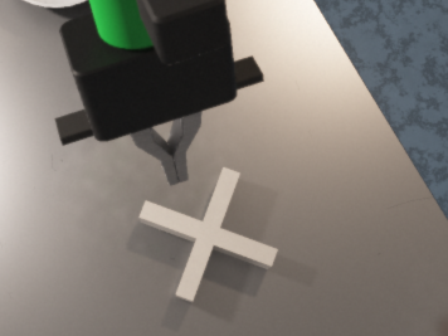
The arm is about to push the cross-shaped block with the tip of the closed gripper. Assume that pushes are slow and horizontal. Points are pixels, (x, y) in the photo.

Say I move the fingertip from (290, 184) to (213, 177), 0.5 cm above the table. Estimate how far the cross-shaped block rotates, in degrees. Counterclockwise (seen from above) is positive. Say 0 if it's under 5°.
23
